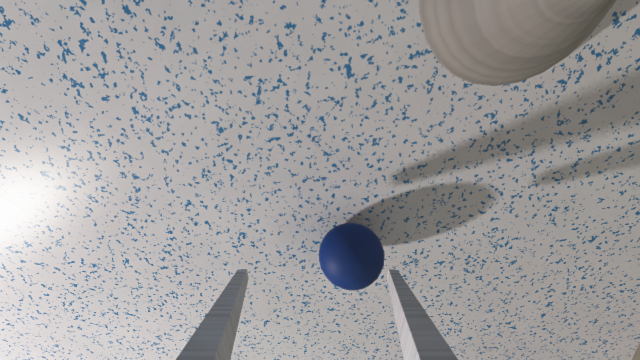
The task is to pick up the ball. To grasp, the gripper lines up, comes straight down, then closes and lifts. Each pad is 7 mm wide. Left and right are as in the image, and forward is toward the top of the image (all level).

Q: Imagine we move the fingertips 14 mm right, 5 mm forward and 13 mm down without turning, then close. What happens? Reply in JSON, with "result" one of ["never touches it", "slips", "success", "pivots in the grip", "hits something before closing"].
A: {"result": "slips"}

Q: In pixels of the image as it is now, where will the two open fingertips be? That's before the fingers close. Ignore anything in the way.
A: [279, 247] and [410, 248]

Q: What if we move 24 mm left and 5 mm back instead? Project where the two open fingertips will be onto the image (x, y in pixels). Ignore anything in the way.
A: [201, 279] and [339, 280]
